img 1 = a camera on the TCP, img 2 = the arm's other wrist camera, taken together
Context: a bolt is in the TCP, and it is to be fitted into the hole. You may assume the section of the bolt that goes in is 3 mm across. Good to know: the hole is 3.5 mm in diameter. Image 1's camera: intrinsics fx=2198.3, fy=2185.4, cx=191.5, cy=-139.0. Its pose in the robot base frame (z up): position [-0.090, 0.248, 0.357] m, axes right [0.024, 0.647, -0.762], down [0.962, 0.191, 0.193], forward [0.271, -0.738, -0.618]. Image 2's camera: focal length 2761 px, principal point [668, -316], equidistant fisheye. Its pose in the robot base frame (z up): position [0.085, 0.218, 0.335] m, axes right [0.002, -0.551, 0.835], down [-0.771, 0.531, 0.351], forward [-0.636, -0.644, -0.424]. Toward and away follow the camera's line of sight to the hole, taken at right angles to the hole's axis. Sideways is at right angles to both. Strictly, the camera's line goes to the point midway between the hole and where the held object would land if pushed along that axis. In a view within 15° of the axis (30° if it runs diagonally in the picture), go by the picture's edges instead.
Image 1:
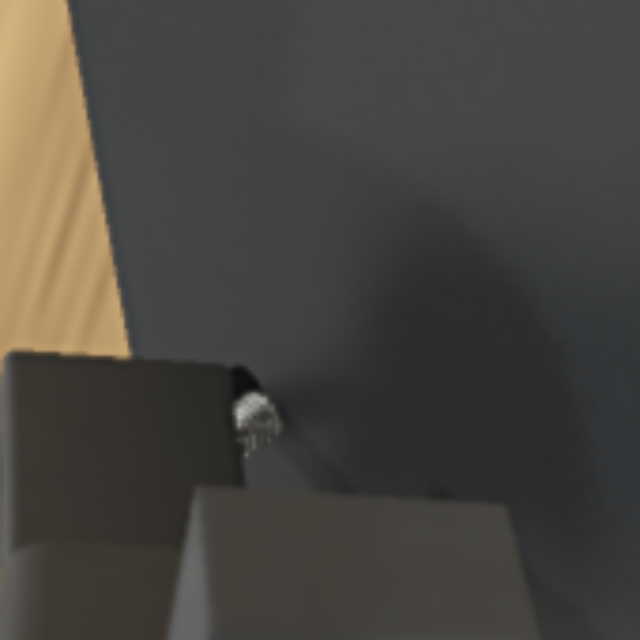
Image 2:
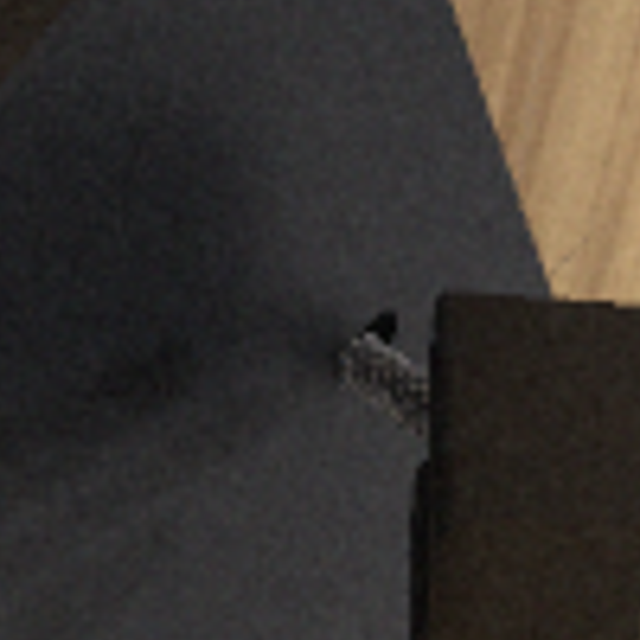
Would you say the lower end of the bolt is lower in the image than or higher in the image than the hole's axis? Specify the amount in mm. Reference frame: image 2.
1.4 mm lower

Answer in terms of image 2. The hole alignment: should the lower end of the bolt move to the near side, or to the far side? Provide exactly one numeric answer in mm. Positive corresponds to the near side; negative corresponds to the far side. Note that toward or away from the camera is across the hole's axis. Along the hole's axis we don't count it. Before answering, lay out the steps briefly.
Image 2: tip at [356, 361], hole at [376, 340]
Image 1: tip at [262, 415], hole at [245, 392]
Let g be the gap along the axis, d the offset away from image 2's camera, and s the offset downward in image 2
s ≈ 1.4 mm
In image 2 it looks -0.3 mm out along the axis: 0.91 g + 0.41 d = -0.3
In image 1 it looks 1.7 mm across the axis (down is positive): -0.99 d + 0.14 s = 1.7
Solving: g = 0.4 mm, d = -1.5 mm
So: -1.5

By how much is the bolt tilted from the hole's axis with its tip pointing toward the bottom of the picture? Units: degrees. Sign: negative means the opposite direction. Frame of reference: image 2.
-3
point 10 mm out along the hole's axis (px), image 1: [115, 451]
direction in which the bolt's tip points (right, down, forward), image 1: [0.69, -0.28, 0.67]
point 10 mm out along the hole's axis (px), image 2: [543, 434]
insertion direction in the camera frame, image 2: [-0.83, -0.35, 0.42]
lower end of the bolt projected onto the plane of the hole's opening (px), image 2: [351, 358]
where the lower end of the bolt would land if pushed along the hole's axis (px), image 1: [266, 413]

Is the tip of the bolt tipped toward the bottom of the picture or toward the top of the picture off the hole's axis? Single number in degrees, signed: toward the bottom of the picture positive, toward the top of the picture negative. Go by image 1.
-7
